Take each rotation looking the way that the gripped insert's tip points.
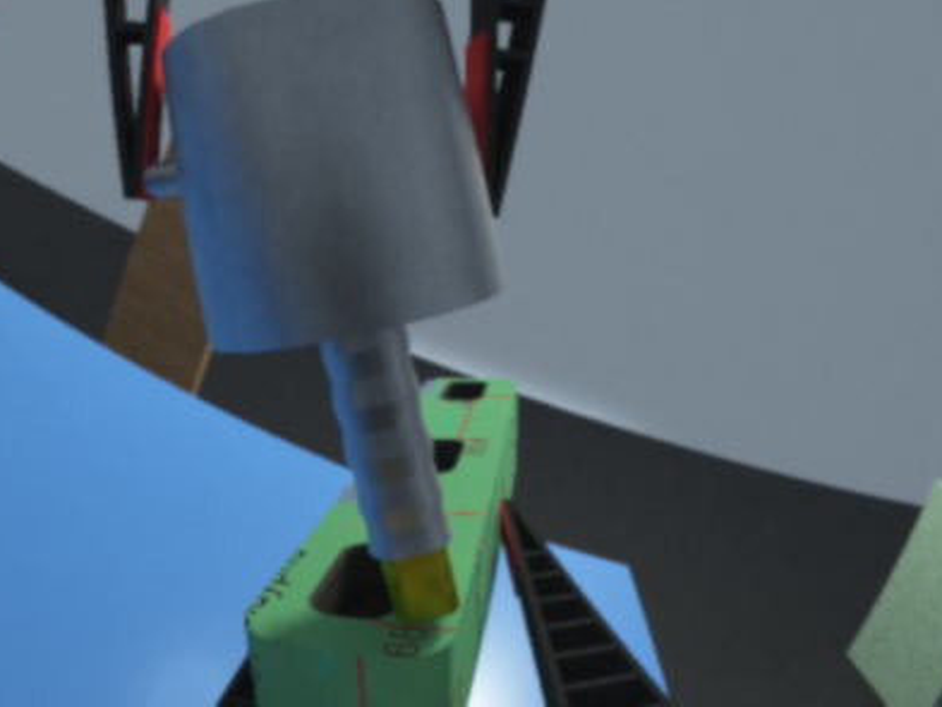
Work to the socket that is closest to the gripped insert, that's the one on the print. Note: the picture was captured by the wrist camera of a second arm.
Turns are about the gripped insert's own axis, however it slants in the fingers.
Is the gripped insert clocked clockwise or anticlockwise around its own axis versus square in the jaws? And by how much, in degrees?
5° clockwise
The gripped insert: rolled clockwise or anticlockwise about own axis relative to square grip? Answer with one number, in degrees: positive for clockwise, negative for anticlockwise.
+5
